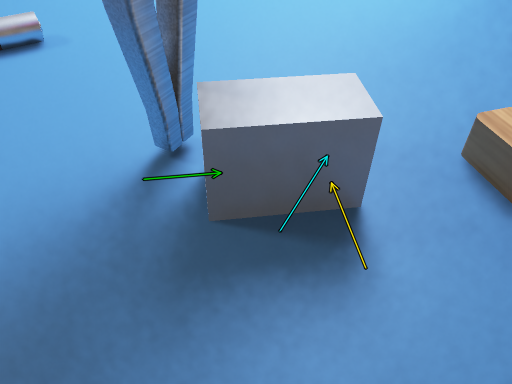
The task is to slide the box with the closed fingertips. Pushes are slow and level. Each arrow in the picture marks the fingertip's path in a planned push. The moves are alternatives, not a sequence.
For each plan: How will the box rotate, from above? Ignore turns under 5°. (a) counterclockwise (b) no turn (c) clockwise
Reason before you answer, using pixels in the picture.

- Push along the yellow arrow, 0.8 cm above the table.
Center of mass: (282, 147)
Path: (365, 268) to (331, 182)
Looking along the push, its line passes 2.3 cm right of the center of mass.
Pushing on the right turns it counterclockwise.
Answer: a

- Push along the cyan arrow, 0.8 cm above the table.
Center of mass: (282, 147)
Path: (280, 230) to (327, 156)
Looking along the push, its line passes 1.5 cm right of the center of mass.
Pushing on the right turns it counterclockwise.
Answer: a
